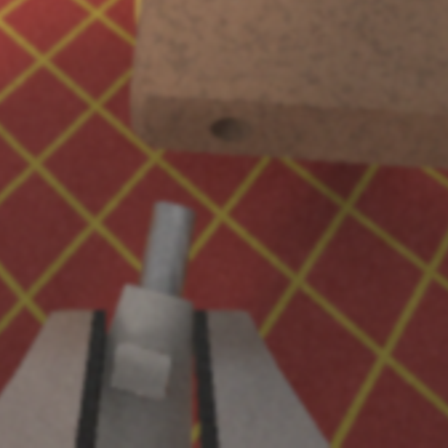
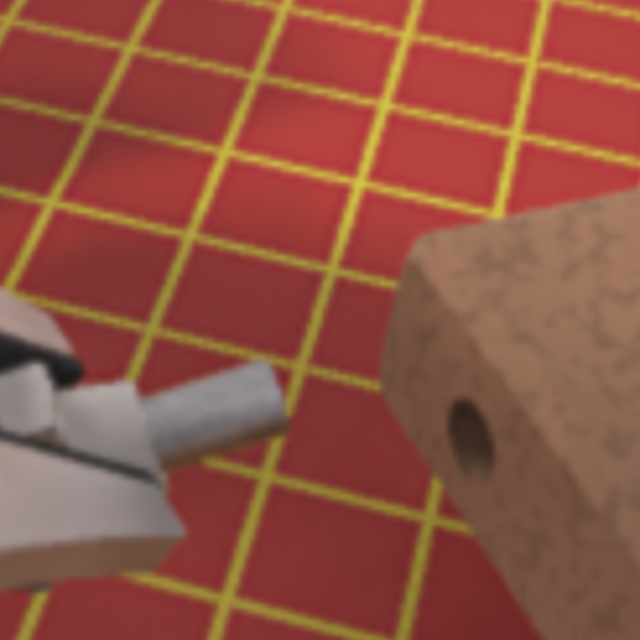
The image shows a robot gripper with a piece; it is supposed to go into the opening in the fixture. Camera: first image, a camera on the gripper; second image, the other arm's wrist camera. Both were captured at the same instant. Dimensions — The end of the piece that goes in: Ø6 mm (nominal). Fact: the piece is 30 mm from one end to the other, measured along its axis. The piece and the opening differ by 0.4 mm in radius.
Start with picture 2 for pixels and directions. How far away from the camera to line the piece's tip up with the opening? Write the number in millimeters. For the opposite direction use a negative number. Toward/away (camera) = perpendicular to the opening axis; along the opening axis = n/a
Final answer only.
-4.1
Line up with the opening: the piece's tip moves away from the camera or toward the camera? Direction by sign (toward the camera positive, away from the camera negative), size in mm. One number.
4.1
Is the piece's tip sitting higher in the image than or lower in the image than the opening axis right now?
Higher
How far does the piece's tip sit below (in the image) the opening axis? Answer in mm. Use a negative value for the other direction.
-6.8
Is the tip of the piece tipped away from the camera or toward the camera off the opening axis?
Toward
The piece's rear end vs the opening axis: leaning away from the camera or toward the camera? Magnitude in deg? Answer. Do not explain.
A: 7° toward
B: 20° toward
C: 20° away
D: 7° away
C
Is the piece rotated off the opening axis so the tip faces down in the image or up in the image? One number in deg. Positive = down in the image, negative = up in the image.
-5
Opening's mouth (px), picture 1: (232, 130)
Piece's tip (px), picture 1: (175, 207)
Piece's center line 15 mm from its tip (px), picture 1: (151, 337)
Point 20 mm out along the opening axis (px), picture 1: (232, 274)
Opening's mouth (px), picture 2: (470, 441)
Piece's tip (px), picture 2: (279, 395)
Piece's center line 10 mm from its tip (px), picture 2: (154, 436)
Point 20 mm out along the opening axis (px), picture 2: (230, 501)
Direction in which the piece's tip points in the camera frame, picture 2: [0.95, -0.31, -0.03]
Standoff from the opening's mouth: 12.6 mm
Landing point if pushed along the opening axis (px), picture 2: (425, 360)
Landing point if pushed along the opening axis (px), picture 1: (180, 122)
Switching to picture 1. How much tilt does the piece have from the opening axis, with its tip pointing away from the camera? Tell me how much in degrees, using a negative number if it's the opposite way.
-18
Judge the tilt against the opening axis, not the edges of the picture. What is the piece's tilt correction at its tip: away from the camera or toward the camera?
The tip needs 18° away from the camera.
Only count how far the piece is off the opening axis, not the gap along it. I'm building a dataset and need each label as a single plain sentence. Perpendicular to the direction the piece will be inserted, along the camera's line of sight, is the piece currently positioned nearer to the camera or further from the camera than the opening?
It is positioned nearer to the camera.
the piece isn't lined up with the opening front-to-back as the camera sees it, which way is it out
forward, toward the camera
